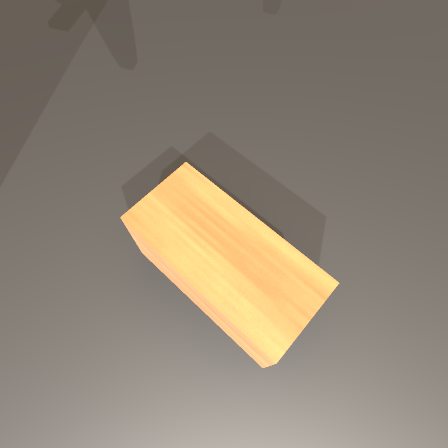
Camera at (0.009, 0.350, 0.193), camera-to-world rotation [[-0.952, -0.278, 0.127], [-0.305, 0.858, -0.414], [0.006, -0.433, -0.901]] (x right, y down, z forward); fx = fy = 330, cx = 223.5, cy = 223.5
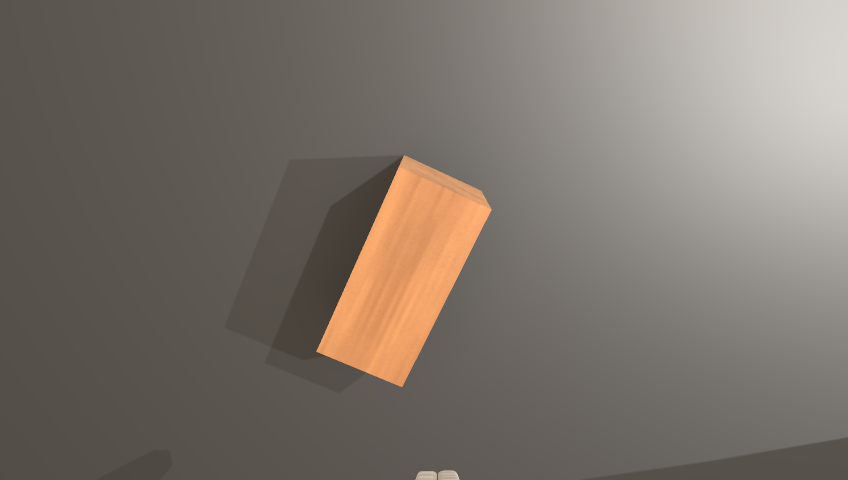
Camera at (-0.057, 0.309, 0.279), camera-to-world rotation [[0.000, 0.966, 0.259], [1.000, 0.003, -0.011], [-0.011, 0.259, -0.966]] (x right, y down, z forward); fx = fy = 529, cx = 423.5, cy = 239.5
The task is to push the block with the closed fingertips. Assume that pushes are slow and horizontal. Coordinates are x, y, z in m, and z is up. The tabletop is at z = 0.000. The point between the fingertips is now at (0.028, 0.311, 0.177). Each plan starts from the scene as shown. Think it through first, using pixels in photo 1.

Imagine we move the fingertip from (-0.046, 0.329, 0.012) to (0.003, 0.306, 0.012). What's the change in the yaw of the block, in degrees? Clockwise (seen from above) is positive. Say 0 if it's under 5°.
Center of mass: (224, 265)
Path: (341, 376) to (257, 302)
The line of the push goes through the center of mass.
That leaves almost no lever to turn it.
Answer: 0

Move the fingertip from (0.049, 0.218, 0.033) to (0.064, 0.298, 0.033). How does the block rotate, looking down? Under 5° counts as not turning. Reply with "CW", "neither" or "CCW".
Center of mass: (224, 265)
Path: (225, 135) to (153, 242)
Looking along the push, its line passes 0.037 m right of the center of mass.
Pushing on the right turns it counterclockwise.
Answer: CCW

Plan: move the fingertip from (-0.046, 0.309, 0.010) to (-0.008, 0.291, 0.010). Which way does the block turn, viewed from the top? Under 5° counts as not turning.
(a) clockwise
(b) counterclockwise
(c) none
Center of mass: (224, 265)
Path: (345, 336) to (283, 283)
Looking along the push, its line passes 0.018 m right of the center of mass.
Pushing on the right turns it counterclockwise.
Answer: b

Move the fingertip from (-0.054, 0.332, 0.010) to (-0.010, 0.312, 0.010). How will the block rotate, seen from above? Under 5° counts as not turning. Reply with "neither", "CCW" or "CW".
Center of mass: (224, 265)
Path: (355, 389) to (276, 319)
The line of the push goes through the center of mass.
That leaves almost no lever to turn it.
Answer: neither
